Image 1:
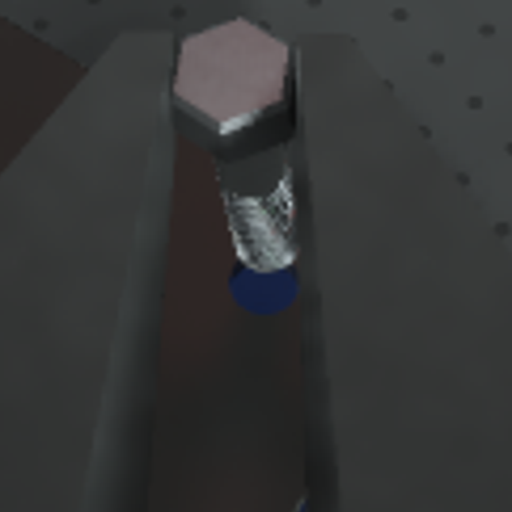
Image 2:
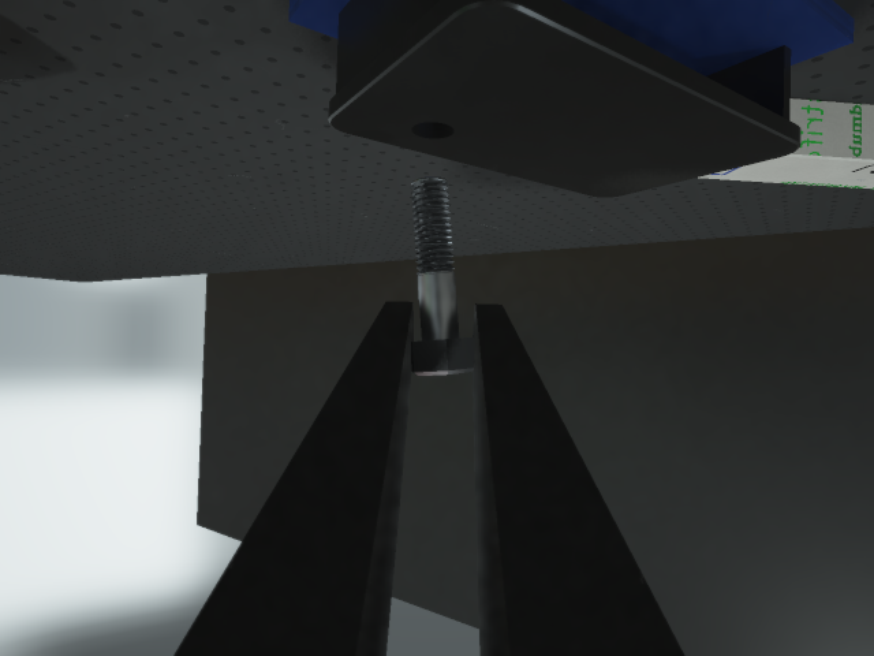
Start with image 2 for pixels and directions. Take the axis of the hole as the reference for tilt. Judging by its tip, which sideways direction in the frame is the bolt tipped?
Left
